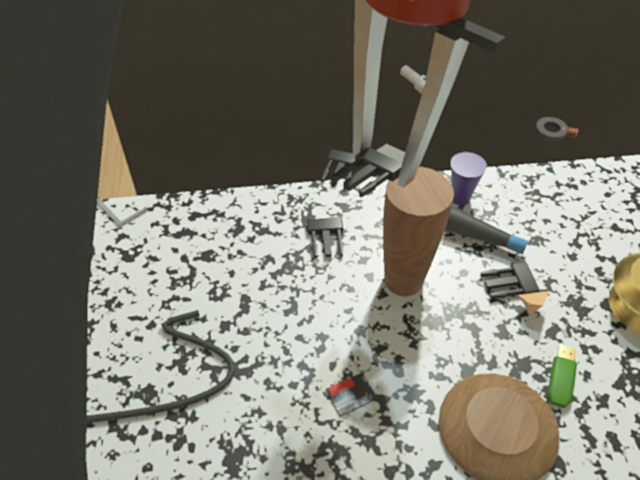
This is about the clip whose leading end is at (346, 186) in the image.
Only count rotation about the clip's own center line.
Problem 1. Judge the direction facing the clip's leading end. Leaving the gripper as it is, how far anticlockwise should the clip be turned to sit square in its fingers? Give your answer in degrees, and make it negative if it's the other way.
-6

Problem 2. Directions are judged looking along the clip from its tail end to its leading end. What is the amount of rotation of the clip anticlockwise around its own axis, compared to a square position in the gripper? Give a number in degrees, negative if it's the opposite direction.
-6

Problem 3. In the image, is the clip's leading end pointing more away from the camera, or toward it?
Toward

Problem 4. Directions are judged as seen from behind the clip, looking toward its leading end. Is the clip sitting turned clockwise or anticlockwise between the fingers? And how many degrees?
Clockwise, 6 degrees
